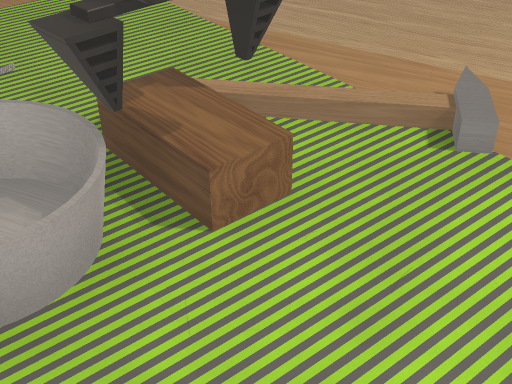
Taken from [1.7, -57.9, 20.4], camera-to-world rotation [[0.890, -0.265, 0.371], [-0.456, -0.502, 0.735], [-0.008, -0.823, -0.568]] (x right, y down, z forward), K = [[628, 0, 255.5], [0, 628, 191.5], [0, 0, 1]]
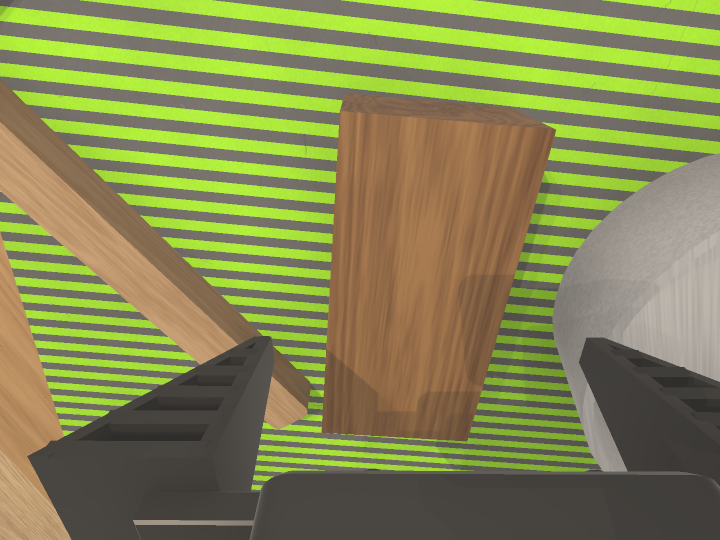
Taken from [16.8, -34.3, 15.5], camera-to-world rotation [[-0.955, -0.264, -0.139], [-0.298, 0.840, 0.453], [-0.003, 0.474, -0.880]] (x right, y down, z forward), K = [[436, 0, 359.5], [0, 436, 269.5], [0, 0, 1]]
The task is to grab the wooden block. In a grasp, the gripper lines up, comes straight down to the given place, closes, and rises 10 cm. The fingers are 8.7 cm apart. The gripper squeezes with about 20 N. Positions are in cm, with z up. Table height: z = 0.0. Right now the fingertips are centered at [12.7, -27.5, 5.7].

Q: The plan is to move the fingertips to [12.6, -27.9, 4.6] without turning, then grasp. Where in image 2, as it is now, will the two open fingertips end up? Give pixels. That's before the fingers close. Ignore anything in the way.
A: [283, 314] and [574, 315]

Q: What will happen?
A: The fingers miss it, and close on air.

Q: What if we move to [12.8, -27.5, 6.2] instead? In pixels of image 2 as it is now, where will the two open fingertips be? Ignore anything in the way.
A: [267, 358] and [586, 359]

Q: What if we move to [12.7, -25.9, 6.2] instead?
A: [258, 400] and [559, 401]
